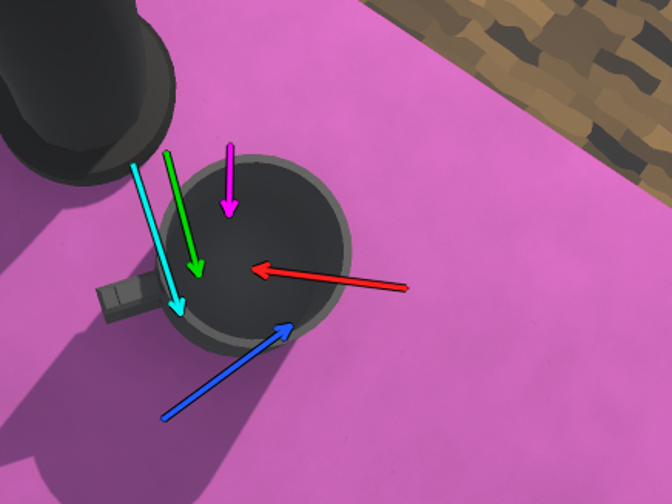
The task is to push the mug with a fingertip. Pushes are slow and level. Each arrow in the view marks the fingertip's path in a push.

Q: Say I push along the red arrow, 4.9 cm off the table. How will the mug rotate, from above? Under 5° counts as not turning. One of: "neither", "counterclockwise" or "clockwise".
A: neither
